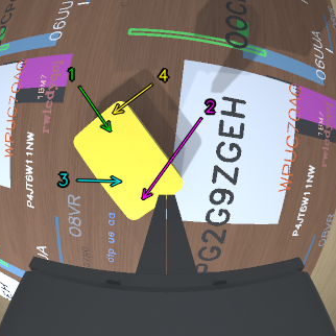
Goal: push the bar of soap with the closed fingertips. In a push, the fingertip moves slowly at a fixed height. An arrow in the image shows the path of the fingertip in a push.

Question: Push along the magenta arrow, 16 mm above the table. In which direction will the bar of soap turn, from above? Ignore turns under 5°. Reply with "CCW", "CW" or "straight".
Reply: CW
